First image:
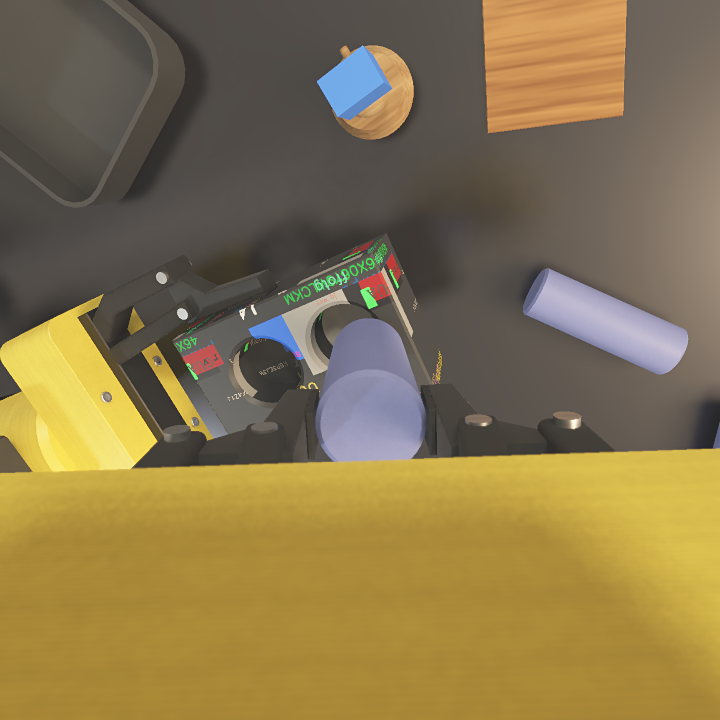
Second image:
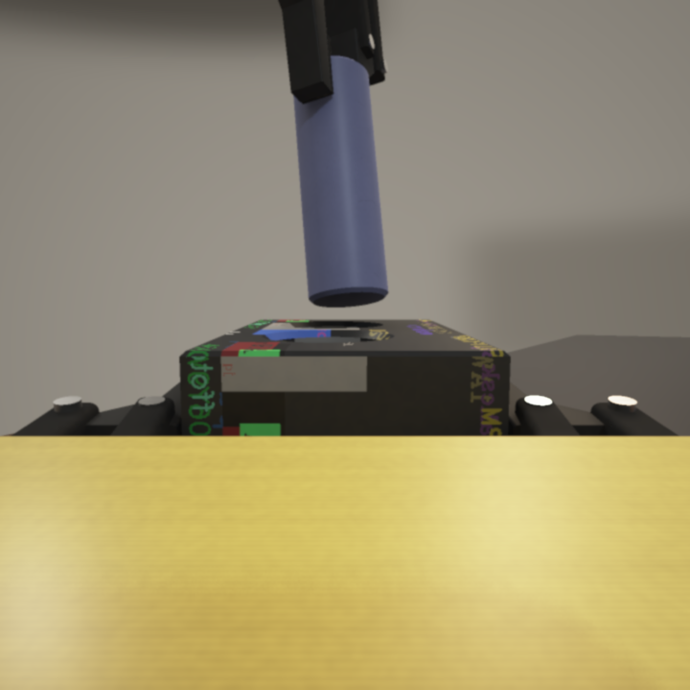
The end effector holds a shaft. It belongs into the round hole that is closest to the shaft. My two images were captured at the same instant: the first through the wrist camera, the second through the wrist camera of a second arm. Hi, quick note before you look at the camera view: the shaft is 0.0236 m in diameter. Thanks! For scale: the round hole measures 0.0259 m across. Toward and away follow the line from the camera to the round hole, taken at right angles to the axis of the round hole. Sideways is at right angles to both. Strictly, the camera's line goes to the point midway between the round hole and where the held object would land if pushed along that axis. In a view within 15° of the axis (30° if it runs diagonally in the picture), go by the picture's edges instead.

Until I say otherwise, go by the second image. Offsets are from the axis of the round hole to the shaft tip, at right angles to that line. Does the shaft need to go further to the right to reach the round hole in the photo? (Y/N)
N
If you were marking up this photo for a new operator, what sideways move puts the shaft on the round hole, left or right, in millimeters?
Left, 4.9 mm
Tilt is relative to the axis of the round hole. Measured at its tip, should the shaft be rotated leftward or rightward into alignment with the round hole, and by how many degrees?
Leftward, 5°
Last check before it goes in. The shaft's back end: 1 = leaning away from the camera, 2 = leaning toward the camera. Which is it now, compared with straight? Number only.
1
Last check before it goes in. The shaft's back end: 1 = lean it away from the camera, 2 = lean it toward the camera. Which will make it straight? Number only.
2
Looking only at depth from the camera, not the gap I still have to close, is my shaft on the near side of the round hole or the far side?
It's on the far side.
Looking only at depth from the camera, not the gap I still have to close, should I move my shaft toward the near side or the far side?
Toward the near side.
